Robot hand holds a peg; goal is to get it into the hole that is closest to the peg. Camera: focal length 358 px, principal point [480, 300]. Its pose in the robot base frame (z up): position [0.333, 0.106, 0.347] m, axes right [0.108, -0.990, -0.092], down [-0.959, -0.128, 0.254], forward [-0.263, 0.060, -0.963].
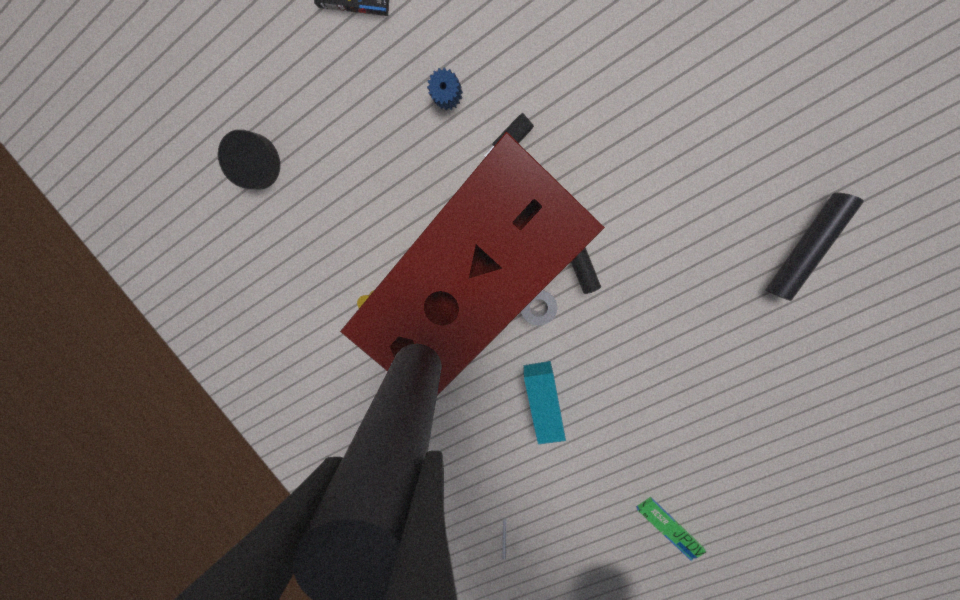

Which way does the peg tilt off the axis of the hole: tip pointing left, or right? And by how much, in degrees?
8° left
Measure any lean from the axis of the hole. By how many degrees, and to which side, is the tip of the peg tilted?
8° to the left
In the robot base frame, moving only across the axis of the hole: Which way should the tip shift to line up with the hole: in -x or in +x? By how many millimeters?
2.4 mm +x
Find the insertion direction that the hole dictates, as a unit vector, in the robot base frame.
[0.00, 0.00, -1.00]
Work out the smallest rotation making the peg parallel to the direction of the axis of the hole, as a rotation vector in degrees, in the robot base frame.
[-7, -3, 0]
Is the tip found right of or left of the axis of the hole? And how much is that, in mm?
5.3 mm right
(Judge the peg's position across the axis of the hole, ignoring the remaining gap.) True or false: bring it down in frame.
False
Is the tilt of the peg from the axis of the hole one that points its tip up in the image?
No
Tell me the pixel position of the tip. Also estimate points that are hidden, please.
[417, 366]
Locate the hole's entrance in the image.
[441, 308]
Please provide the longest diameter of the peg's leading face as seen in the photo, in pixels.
48
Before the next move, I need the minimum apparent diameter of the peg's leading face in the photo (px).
45
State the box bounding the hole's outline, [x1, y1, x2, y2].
[423, 291, 458, 325]
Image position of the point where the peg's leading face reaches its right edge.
[441, 366]
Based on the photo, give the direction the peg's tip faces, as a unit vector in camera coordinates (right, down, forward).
[-0.04, -0.22, 0.98]
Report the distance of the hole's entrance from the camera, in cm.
23.5 cm
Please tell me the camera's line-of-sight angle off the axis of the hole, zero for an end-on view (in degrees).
20
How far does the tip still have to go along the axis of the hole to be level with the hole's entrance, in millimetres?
80.8 mm
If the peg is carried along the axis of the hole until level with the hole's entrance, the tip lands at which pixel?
[449, 313]
